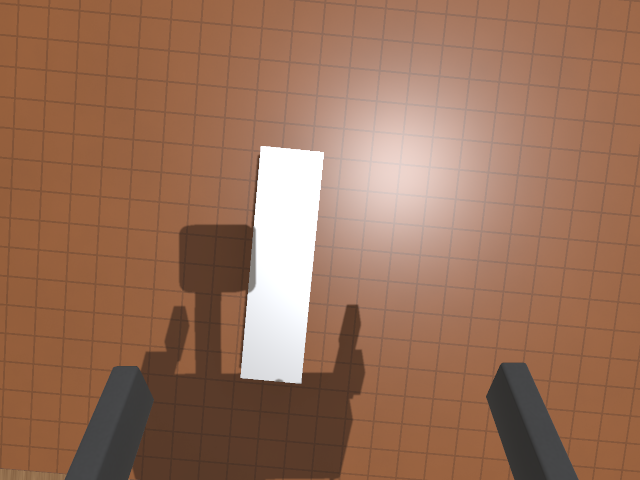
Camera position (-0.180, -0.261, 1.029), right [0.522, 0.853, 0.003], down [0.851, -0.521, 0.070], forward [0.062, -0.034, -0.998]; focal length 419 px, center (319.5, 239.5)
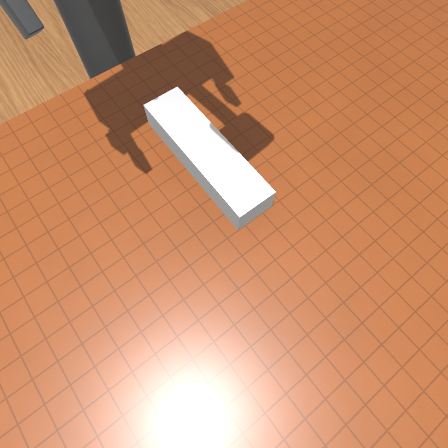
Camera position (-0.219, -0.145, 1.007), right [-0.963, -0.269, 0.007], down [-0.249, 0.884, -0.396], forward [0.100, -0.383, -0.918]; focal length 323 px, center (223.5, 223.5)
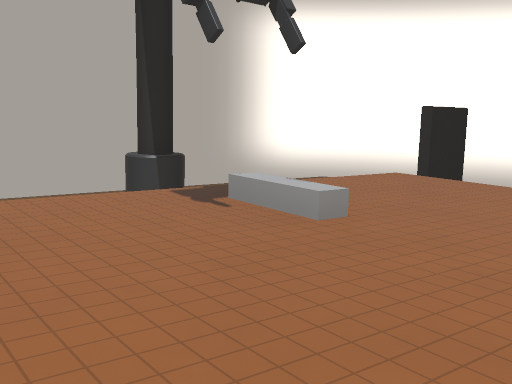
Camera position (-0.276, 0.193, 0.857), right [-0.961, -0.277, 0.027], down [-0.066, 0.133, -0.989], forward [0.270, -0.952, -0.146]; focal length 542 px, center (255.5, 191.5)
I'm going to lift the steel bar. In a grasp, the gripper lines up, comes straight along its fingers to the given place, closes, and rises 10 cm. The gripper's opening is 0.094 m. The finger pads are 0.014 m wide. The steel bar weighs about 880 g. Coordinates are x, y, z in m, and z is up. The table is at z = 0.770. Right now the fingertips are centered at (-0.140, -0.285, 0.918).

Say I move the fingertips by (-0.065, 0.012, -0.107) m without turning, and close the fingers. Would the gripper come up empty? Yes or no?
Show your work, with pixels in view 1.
Open fingertips: (182, 181) and (364, 180)
Their height above the table: 0.041 m
Way in: clear.
Between the pads: nothing. They close 0.015 m short of it.
Answer: Yes

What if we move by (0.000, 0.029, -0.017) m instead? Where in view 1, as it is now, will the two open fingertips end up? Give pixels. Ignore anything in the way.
(248, 312) and (550, 310)

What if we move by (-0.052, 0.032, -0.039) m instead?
(187, 172) and (451, 169)

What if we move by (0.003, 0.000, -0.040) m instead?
(195, 344) and (451, 342)

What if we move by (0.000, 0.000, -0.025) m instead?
(178, 352) and (460, 349)

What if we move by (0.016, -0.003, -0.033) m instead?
(204, 387) and (470, 385)

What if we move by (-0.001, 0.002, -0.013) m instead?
(169, 359) and (478, 356)

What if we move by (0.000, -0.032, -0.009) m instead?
(69, 427) and (386, 424)

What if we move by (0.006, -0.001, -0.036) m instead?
(194, 357) and (456, 355)
